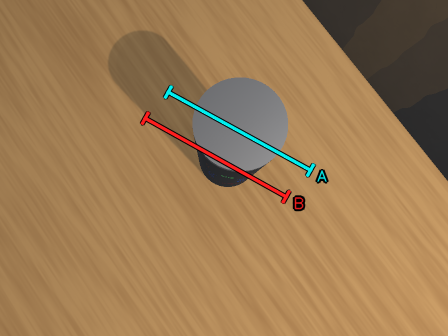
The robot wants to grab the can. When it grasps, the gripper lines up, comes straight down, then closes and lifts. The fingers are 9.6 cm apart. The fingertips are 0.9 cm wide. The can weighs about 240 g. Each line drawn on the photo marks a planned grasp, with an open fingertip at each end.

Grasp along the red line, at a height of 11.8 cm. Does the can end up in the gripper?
No
